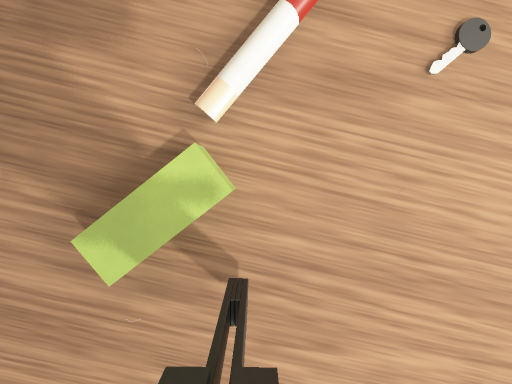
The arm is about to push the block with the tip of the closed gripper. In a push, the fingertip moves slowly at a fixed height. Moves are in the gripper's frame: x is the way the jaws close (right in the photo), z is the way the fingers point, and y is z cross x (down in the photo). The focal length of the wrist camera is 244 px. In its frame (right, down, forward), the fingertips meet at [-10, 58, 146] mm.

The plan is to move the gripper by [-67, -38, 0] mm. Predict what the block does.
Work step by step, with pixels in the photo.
The push goes from [238, 289] to [124, 225].
In the photo, it goes mostly left.
The center of mass is at [158, 213].
The push's line passes below the center of mass.
Pushing left, below the center of mass, turns it clockwise.
Answer: It slides, and turns clockwise by about 35° (seen from above).
